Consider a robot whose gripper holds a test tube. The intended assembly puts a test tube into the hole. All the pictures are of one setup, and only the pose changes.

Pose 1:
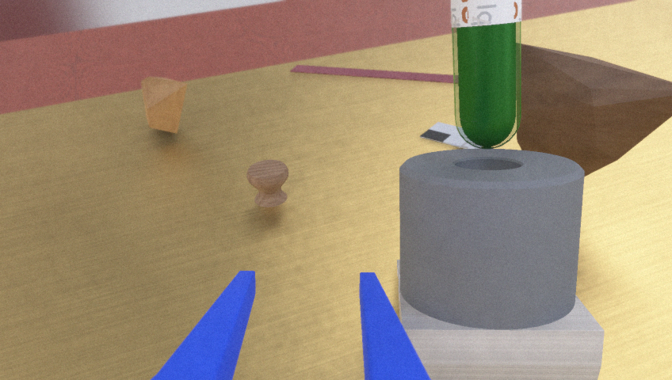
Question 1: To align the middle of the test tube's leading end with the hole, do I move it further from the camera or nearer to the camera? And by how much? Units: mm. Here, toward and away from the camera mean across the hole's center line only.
0 mm

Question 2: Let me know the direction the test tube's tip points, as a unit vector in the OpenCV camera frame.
[0.09, 0.95, 0.28]

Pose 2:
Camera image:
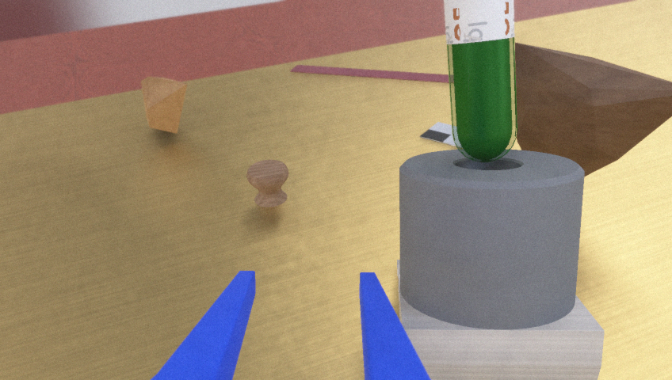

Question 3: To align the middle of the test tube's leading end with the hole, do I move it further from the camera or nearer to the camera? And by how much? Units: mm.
2 mm nearer

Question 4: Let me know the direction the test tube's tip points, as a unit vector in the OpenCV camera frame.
[0.11, 0.96, 0.25]
